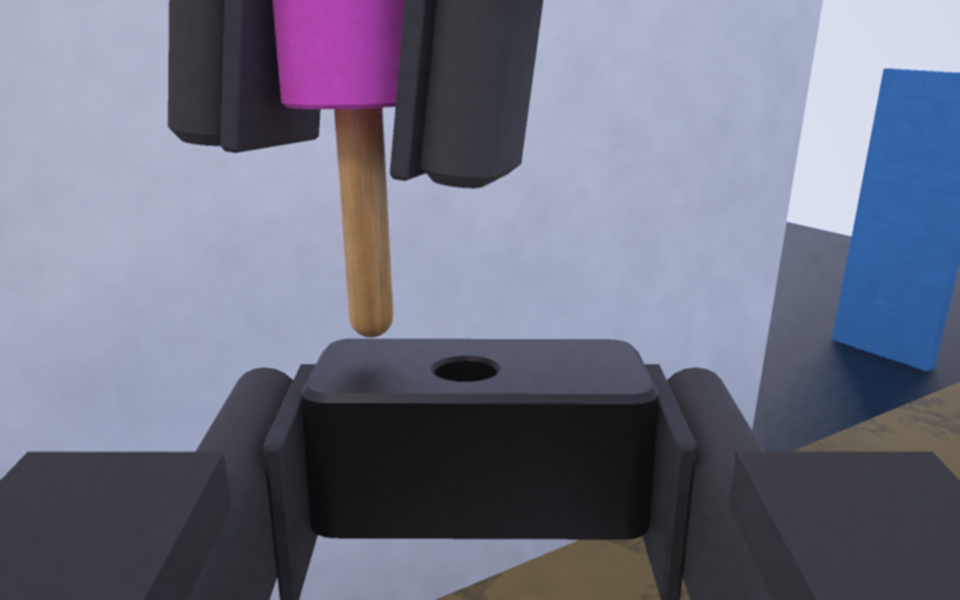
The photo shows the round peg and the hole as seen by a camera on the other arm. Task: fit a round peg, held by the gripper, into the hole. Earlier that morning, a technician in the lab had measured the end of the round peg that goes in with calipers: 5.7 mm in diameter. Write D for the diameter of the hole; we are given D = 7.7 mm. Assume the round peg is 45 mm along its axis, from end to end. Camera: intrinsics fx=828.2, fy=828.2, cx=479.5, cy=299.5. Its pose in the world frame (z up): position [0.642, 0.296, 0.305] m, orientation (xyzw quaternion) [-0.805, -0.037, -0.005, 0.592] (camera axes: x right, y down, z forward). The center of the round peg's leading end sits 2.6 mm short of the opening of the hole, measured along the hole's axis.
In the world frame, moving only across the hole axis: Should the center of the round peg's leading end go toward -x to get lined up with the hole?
No

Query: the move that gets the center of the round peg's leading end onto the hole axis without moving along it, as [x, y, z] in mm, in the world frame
[12.2, -4.0, 0.6]

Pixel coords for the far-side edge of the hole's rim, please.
(463, 357)

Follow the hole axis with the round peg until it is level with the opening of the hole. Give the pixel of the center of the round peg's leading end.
(373, 354)

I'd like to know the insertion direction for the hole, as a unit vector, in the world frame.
[0.05, 0.00, -1.00]

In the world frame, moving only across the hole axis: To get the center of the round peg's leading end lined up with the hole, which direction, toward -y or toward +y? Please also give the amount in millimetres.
4.0 mm -y

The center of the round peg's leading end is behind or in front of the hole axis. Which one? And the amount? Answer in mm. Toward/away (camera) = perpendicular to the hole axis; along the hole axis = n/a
5.6 mm behind

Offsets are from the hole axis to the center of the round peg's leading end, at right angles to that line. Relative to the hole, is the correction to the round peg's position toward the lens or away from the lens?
Toward the lens

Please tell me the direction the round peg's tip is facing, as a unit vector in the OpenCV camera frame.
[0.02, 0.96, 0.29]

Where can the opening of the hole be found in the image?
(465, 368)

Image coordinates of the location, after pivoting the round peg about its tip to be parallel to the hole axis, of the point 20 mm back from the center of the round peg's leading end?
(366, 179)

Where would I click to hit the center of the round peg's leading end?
(372, 335)

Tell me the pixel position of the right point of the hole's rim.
(496, 367)

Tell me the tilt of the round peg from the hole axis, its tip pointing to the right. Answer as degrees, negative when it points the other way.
1.1

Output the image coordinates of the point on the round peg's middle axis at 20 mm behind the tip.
(362, 179)

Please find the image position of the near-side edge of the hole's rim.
(467, 380)
